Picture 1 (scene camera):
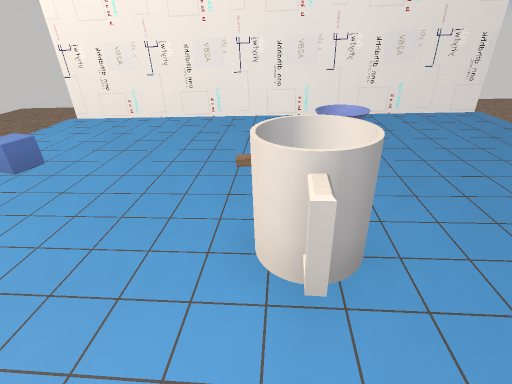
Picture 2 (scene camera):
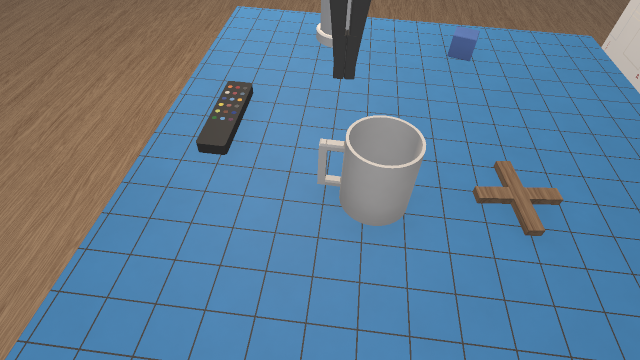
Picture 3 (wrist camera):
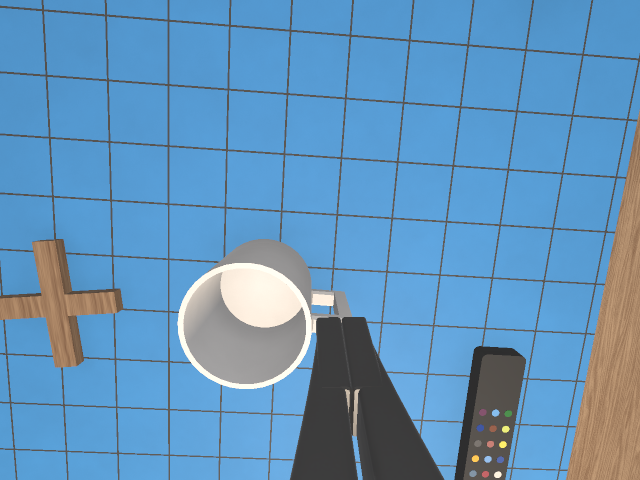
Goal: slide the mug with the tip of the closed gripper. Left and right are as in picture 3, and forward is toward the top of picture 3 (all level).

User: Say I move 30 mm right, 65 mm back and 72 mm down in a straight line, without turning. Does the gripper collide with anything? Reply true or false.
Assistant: false
